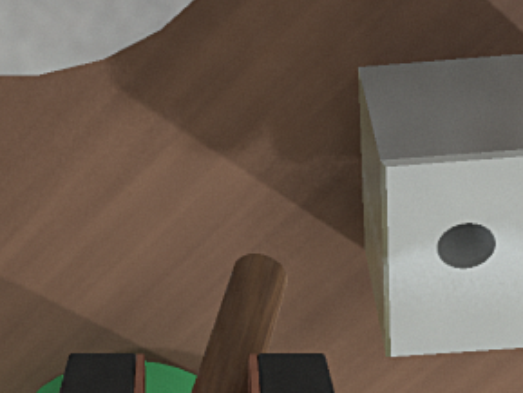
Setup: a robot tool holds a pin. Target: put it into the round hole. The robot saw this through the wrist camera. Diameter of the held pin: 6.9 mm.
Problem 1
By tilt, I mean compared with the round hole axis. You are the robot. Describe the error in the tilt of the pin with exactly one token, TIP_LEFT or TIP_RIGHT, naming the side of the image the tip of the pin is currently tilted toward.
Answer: TIP_RIGHT

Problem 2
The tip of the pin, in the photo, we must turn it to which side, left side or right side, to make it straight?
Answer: left

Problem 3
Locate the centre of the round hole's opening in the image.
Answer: x=466, y=246

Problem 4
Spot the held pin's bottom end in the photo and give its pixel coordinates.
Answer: x=260, y=275

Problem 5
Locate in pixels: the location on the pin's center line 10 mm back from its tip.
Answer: x=242, y=334

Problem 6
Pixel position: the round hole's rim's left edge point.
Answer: x=436, y=250

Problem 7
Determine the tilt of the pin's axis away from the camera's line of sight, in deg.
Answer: 44 degrees

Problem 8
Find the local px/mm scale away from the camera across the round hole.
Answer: 6.2

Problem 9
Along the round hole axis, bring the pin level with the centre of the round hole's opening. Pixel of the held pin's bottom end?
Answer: x=259, y=269

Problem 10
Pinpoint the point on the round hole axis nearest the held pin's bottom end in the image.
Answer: x=468, y=251
